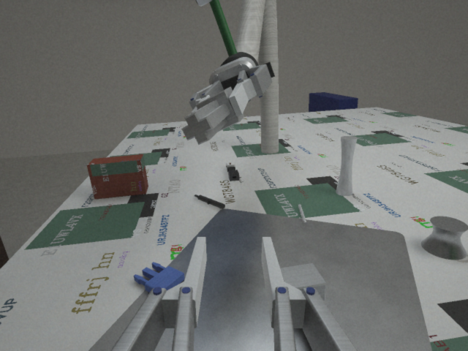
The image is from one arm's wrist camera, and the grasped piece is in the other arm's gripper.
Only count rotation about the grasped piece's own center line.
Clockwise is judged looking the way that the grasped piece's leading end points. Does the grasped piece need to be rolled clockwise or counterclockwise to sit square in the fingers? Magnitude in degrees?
counterclockwise, 5°
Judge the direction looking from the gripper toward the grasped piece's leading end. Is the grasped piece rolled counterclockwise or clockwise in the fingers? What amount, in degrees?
clockwise, 5°
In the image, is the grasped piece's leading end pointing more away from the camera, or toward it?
toward
